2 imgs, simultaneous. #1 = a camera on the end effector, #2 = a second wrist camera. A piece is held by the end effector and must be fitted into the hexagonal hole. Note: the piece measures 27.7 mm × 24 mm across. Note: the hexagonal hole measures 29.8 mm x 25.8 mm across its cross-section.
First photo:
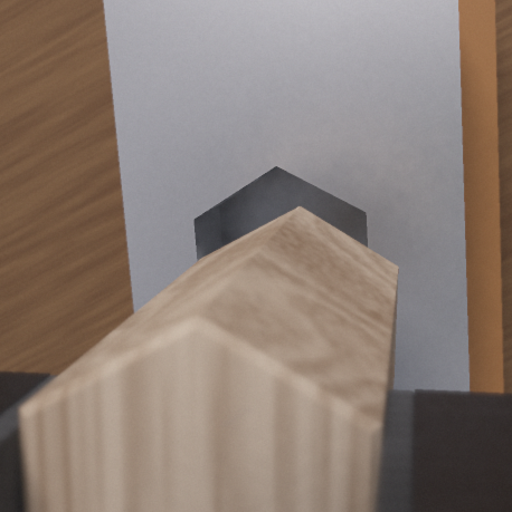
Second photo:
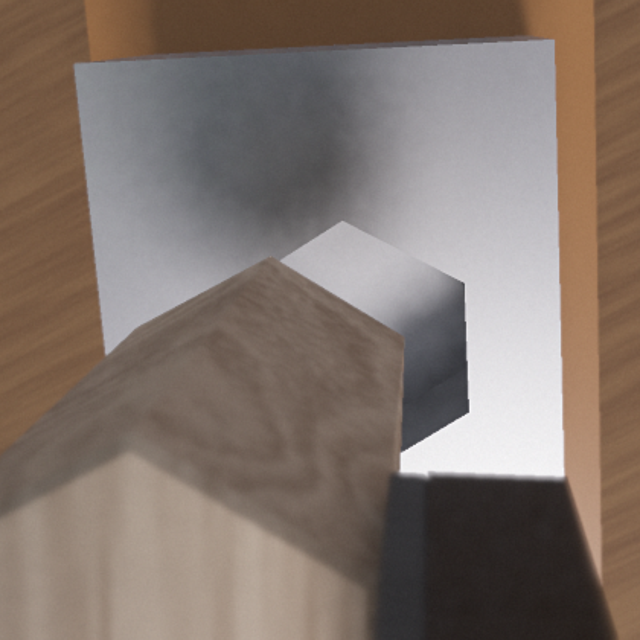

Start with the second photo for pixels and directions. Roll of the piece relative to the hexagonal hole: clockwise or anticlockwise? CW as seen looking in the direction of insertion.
clockwise

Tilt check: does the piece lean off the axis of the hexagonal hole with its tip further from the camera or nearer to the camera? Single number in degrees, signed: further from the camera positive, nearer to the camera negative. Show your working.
Tip at [270, 404]
30 mm back along its center line: [205, 546]
If it were straight, that would be at [203, 556]
The difference has a component of 10.2 px nearer to the camera
At about 14.05 px/mm, that's 10.2 / 14.05 = 0.7 mm
Its rear end leans asin(0.7 / 30) = 1° that way, so its tip points further from the camera
Final answer: 1

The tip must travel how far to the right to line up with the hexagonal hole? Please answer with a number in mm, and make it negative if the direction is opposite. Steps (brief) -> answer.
Tip at [270, 404], hexagonal hole at [350, 353]
Gap along the axis ≈ 22.6 mm
Pushed straight in, it lands at [300, 336]
Its miss has a component of 52.5 px to the left
Scale that way ≈ 9.04 px/mm
Offset = 52.5 / 9.04 = 5.8 mm
Final answer: 5.8
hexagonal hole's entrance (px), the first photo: [282, 264]
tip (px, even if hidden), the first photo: [299, 316]
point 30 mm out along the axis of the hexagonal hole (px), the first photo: [242, 316]
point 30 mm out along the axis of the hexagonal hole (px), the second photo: [323, 454]
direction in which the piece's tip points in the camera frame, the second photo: [0.03, -0.19, 0.98]
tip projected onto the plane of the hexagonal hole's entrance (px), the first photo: [319, 277]
